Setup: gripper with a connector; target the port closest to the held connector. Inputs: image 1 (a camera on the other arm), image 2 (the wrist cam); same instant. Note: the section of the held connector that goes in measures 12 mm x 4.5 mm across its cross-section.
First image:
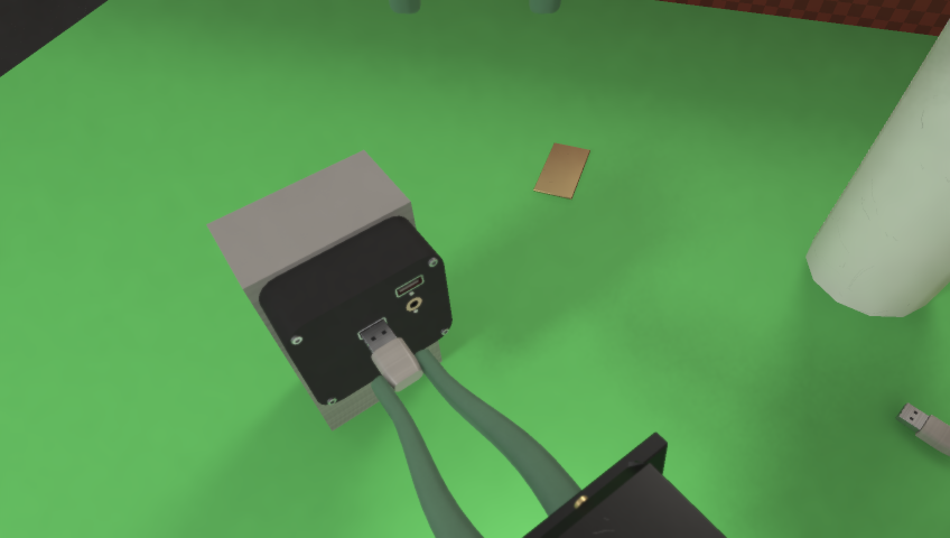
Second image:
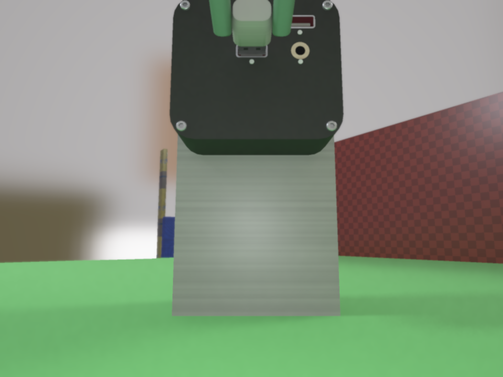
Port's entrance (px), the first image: [372, 328]
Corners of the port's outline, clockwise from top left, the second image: [237, 45], [265, 45], [266, 55], [237, 55]
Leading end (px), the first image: [373, 328]
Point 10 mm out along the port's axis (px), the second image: [251, 37]
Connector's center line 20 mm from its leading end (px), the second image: [252, 25]
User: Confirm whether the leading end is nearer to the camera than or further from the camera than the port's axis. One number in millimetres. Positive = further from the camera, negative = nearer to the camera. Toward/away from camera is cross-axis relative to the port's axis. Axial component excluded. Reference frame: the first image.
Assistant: -0.1
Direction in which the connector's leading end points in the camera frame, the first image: [-0.58, -0.67, 0.46]
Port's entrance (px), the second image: [251, 50]
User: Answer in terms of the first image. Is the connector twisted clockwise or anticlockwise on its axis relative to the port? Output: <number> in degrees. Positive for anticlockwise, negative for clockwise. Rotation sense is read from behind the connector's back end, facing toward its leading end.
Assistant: 0
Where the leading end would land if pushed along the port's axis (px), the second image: [252, 50]
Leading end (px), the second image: [252, 50]
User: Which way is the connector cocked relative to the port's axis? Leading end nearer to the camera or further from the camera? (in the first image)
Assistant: Nearer
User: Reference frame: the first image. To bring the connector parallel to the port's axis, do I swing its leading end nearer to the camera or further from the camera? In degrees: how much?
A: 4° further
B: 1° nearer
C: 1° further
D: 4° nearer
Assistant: A
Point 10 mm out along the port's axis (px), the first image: [383, 344]
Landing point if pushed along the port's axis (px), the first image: [372, 328]
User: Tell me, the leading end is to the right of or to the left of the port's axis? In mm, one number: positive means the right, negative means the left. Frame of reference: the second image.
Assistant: 0.1
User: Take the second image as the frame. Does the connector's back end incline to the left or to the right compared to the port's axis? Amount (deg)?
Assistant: 0°
